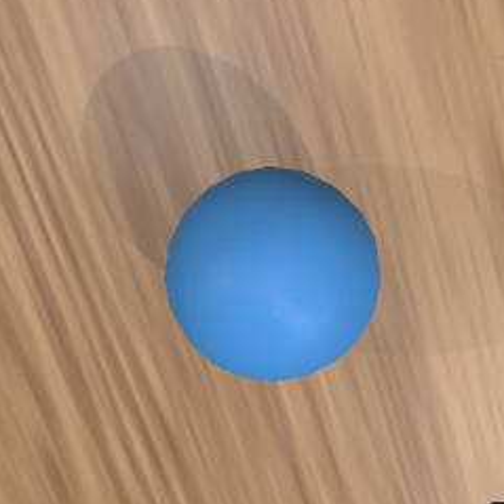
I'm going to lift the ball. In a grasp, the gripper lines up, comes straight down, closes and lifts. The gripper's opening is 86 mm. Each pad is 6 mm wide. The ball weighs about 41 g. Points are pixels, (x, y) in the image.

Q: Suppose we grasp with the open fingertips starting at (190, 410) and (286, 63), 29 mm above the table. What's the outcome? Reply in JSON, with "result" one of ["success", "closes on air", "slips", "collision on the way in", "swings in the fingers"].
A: {"result": "success"}
